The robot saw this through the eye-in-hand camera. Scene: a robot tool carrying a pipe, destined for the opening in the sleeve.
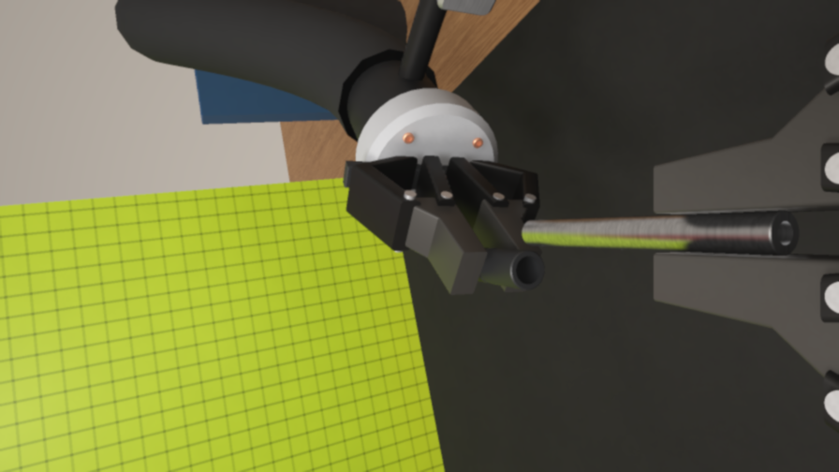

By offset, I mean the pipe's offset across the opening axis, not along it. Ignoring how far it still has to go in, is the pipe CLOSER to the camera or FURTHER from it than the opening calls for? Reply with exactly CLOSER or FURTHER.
CLOSER
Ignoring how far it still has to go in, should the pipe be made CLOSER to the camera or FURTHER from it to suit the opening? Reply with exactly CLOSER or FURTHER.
FURTHER
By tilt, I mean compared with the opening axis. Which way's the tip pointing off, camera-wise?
Toward the camera.
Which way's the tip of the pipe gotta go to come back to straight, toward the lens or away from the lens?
Away
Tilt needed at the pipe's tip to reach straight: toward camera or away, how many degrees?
Away, 2°
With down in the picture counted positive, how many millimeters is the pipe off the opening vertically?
-11.8 mm
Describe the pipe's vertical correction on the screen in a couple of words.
Move it down
